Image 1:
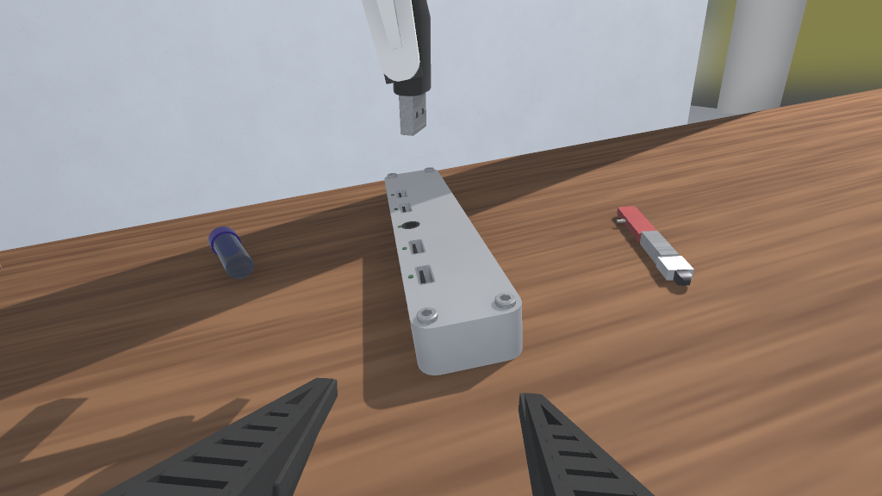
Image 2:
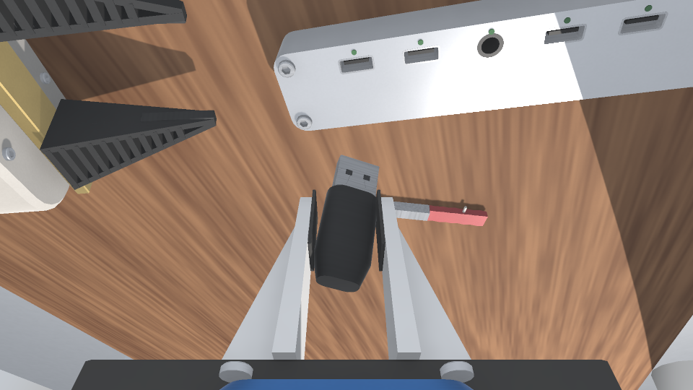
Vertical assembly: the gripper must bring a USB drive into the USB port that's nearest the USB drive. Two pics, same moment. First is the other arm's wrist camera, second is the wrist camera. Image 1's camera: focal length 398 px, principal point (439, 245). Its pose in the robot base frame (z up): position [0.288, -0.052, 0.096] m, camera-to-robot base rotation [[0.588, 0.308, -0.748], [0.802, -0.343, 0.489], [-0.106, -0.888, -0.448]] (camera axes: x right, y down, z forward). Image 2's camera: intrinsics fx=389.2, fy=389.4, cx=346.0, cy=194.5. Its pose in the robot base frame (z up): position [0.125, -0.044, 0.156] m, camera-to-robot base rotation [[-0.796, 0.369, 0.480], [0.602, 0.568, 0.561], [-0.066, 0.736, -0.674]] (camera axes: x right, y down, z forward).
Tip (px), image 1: (413, 130)
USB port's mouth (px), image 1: (424, 274)
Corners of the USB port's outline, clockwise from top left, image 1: (416, 267), (428, 265), (433, 281), (420, 284)
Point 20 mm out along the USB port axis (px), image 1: (417, 226)
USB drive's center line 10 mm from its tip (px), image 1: (412, 98)
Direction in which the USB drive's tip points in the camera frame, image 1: [0.00, 0.85, 0.52]
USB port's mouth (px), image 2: (356, 64)
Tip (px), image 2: (358, 164)
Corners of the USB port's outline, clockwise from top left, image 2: (339, 61), (371, 56), (373, 68), (341, 72)
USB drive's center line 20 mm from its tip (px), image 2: (348, 221)
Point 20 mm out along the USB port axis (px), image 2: (353, 94)
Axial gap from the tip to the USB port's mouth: 53 mm
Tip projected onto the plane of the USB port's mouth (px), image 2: (364, 71)
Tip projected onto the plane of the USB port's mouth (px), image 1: (432, 269)
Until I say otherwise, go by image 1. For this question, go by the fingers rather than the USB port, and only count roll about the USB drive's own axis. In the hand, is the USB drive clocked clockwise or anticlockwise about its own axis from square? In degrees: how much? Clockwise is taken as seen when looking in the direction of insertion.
17 degrees clockwise
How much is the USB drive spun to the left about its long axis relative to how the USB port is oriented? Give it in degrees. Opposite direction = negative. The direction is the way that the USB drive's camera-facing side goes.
28
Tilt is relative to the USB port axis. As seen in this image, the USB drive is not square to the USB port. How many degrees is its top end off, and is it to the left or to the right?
6 degrees, to the right
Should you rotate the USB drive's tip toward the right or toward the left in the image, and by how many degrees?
Toward the right, 6°
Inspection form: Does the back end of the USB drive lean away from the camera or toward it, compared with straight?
The back end leans 5° toward the camera.
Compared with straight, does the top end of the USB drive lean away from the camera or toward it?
toward
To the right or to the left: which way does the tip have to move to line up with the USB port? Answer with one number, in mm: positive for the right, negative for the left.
-3
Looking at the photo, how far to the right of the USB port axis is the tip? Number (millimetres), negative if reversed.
3
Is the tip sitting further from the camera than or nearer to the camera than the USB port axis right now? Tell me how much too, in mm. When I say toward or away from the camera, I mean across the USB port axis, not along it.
3 mm further
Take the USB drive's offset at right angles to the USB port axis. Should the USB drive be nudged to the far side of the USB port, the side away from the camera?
No
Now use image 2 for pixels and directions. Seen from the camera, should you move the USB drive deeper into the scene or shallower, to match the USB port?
Shallower
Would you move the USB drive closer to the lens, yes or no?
Yes
